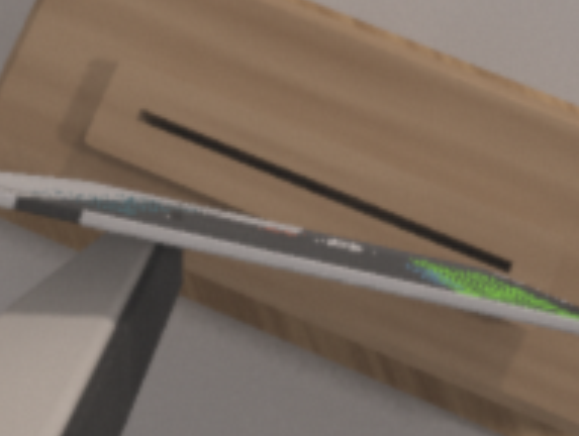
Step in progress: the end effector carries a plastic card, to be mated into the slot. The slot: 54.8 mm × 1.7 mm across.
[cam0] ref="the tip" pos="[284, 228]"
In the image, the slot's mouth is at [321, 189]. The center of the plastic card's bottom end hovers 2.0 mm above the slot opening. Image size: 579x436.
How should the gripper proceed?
Twist the plastic card 10° clockwise, as seen from its rear end. Move the plastic card 0.005 m right and 0.005 m up in the image. Then push it straight in.

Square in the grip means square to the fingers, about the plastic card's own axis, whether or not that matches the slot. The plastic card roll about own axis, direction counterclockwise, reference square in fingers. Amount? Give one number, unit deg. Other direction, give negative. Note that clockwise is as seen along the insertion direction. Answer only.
-11
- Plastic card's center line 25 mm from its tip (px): [275, 231]
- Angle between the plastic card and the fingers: 21°
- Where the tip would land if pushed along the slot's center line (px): [286, 228]
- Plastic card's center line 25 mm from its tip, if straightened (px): [268, 226]
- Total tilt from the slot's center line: 2°
